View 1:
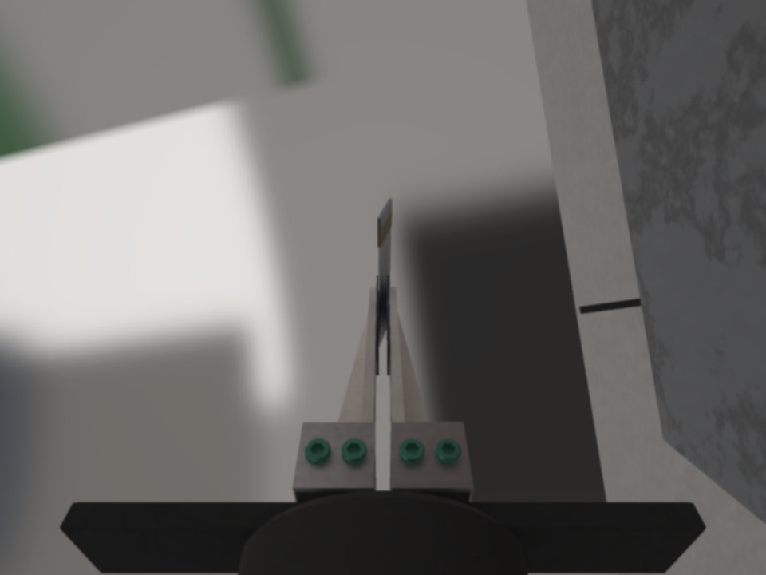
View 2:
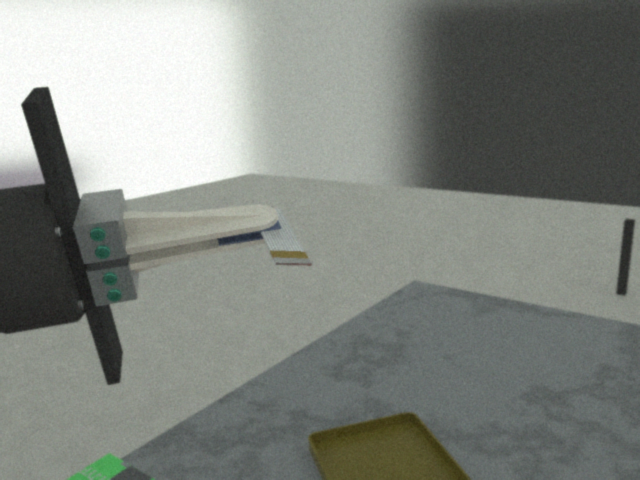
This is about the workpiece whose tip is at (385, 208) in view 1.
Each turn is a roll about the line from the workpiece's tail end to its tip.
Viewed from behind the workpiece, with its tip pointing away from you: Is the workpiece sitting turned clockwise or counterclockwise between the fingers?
Counterclockwise
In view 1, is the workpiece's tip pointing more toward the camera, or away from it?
Toward
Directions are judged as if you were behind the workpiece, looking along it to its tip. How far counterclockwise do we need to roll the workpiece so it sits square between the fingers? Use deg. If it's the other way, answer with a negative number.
-14
